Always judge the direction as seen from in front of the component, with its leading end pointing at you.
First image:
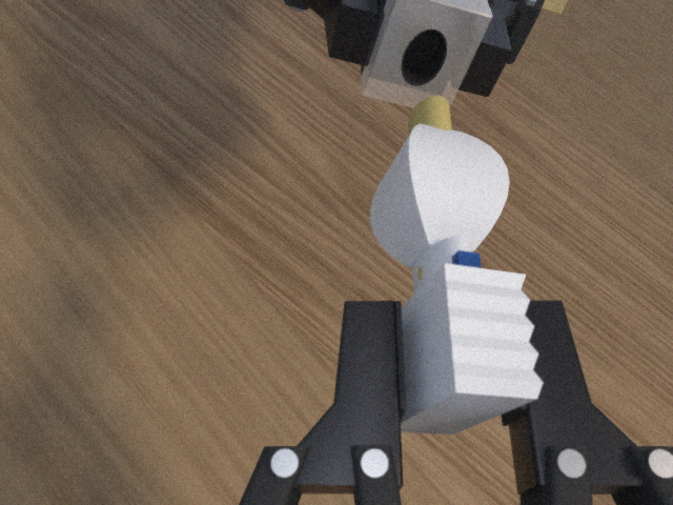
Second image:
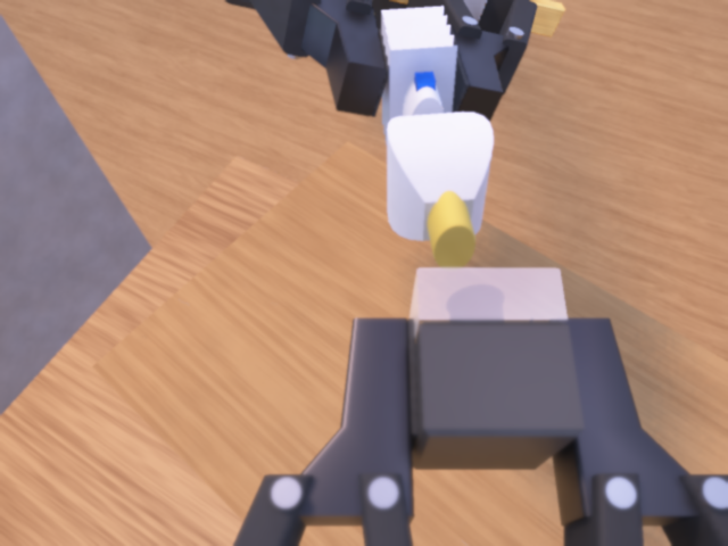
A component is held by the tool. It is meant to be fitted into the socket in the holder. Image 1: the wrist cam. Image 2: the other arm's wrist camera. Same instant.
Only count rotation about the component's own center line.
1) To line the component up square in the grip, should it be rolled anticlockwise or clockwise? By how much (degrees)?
Clockwise, 17 deg
